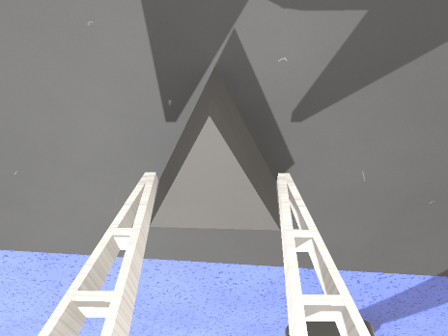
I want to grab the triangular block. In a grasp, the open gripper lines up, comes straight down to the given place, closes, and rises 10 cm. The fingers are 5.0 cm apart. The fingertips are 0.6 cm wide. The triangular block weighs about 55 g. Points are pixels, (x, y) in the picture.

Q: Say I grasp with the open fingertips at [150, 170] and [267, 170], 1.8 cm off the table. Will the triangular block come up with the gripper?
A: Yes.
